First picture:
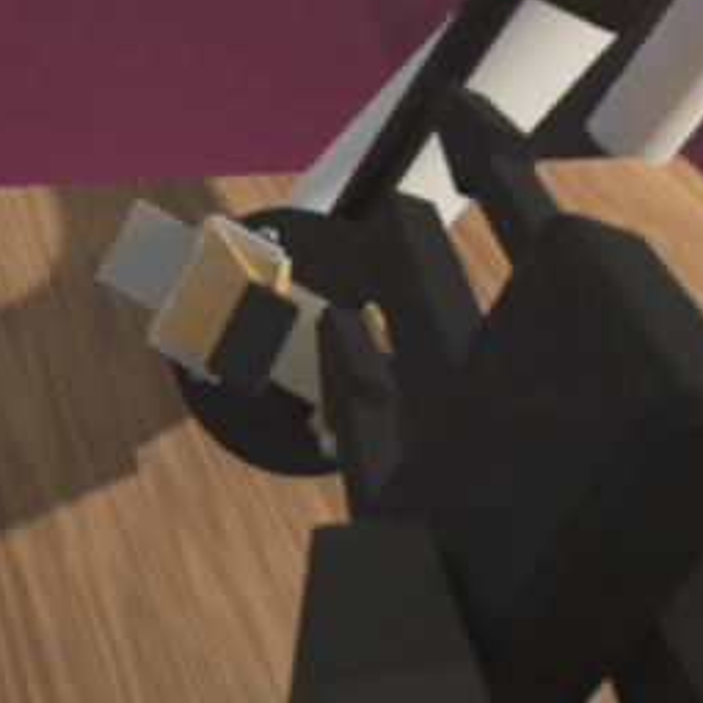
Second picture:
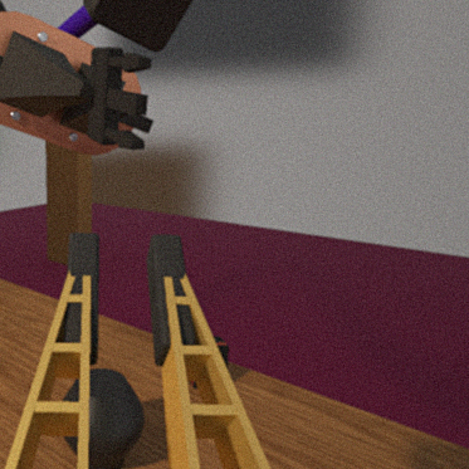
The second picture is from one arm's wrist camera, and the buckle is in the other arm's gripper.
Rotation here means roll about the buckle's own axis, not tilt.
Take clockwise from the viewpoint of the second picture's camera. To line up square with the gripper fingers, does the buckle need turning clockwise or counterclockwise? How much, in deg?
Clockwise, 20°

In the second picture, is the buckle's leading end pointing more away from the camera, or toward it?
Toward
